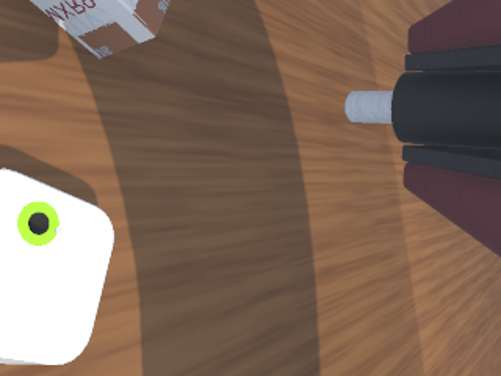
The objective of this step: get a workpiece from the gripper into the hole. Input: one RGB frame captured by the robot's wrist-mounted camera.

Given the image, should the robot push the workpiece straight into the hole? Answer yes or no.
No. Swing the workpiece's tail end 13 degrees toward the top of the picture and 8 degrees away from the viewer, pivoting on its tip. Shift the workpiece 10.3 mm toward the bottom of the picture and 1.9 mm toward the viewer. Then guide it straight in.
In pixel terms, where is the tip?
x=350, y=106
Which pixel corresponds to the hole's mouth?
x=38, y=223
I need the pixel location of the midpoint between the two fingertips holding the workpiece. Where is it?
x=437, y=108
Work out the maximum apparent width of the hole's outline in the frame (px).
23 px
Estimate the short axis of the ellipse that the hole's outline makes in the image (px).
21 px
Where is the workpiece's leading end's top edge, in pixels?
x=349, y=95
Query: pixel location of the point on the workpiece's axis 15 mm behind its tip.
x=430, y=108
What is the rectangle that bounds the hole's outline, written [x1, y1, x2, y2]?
[28, 211, 49, 234]
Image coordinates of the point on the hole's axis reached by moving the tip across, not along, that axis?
x=357, y=164
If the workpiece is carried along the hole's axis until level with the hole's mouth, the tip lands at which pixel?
x=36, y=182
